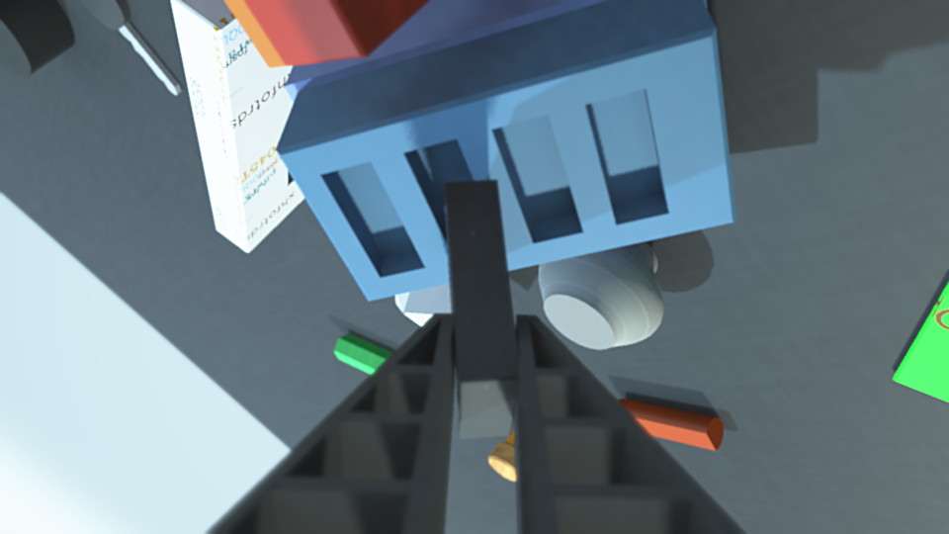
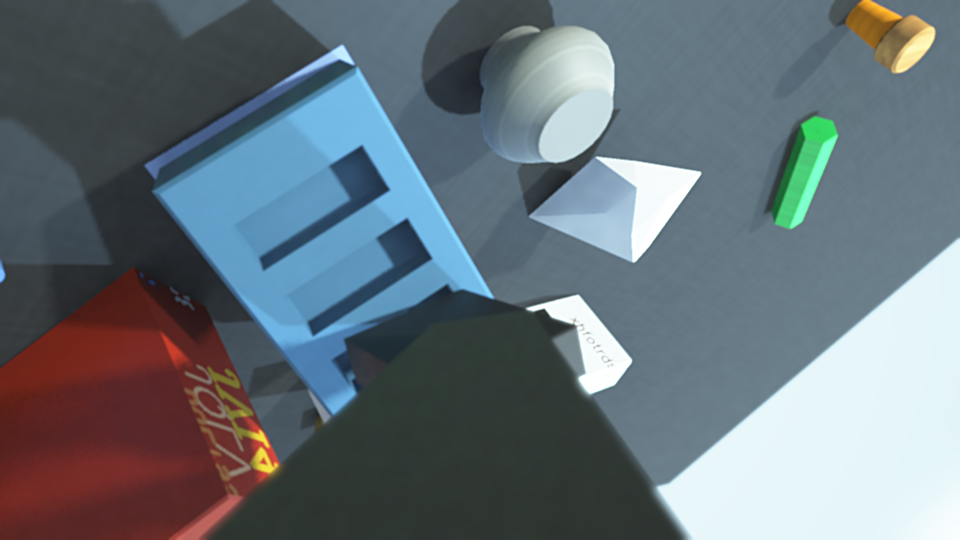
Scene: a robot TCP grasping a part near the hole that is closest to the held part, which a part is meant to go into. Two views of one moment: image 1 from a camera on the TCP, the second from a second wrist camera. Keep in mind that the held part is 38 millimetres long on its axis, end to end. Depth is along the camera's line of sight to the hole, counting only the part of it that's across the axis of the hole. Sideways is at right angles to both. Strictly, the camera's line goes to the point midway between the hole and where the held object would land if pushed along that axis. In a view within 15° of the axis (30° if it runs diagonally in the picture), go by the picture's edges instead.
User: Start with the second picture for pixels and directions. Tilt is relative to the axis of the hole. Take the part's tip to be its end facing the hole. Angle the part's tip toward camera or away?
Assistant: toward
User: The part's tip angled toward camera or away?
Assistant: away
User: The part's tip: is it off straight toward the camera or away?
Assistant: Away, by 2°.
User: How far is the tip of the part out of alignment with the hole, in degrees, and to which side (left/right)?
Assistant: 16 degrees, left
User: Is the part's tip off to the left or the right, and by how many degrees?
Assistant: The left, 16°
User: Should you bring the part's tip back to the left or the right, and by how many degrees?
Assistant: The right, 16°
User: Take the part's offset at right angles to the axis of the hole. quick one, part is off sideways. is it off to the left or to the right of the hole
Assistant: to the right
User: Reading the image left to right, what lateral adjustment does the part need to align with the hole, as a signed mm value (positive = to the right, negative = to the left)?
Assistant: -2.1 mm
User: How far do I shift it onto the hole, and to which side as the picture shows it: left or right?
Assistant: 2.1 mm to the left
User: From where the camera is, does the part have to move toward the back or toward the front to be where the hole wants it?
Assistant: back
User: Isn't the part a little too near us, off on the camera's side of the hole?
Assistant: Yes
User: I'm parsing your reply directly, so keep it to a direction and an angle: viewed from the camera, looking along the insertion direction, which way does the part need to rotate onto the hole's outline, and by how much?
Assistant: counterclockwise 18°
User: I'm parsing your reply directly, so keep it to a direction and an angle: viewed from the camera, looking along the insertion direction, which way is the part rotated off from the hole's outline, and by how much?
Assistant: clockwise 18°
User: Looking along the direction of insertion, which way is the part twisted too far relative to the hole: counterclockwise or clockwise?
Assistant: clockwise
